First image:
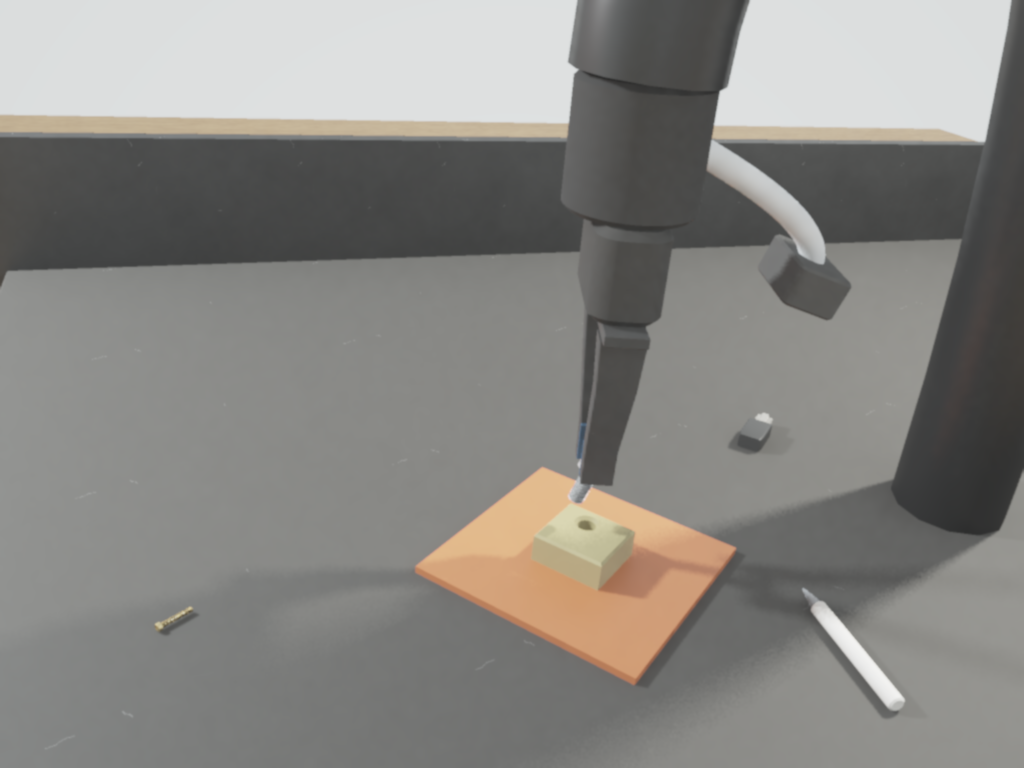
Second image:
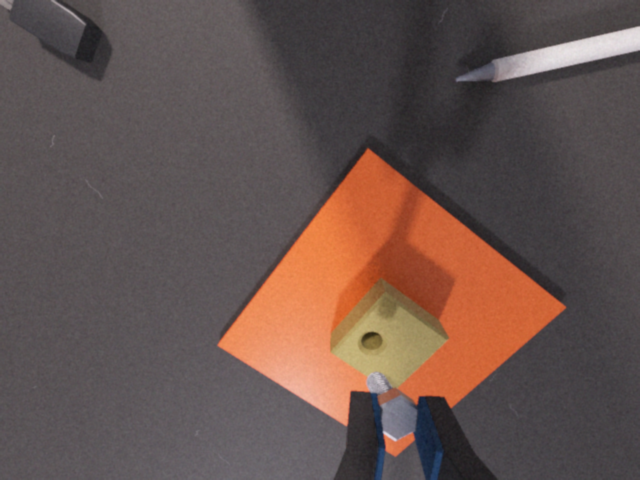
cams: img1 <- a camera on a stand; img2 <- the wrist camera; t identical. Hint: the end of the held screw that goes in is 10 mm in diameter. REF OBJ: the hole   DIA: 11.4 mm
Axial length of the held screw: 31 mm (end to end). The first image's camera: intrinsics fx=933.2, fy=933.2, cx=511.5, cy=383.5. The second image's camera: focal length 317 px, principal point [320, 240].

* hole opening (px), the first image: [586, 523]
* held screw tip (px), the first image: [575, 498]
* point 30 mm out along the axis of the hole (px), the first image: [593, 481]
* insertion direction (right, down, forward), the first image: [-0.08, 0.89, 0.45]
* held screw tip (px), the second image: [376, 381]
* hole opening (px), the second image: [372, 343]
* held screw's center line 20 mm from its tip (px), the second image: [389, 404]
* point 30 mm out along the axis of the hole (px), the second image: [380, 385]
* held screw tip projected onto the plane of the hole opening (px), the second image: [371, 357]
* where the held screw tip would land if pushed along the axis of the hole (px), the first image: [572, 522]
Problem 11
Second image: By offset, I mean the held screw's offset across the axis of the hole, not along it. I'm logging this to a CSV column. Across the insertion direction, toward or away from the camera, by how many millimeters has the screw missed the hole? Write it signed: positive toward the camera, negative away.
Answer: -8.8
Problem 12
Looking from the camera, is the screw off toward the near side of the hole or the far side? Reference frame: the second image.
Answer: Far side
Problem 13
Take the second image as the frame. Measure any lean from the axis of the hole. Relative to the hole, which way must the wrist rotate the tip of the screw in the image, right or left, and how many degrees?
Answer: Right, 11.4 degrees
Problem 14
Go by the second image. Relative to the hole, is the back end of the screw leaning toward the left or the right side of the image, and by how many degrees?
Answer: Toward the right side, 11.4 degrees
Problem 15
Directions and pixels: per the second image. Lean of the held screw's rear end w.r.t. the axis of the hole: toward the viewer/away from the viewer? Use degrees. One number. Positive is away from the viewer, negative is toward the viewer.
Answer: -14.0
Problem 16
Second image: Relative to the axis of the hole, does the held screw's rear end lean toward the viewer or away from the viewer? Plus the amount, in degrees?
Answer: toward, 14.0°
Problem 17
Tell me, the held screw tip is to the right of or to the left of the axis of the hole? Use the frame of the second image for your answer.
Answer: left
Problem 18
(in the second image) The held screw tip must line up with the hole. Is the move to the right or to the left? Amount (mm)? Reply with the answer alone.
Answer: right, 1.7 mm
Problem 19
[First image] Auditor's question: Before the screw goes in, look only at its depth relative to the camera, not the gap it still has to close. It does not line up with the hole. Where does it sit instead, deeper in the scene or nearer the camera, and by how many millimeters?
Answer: Nearer the camera, 2.0 mm
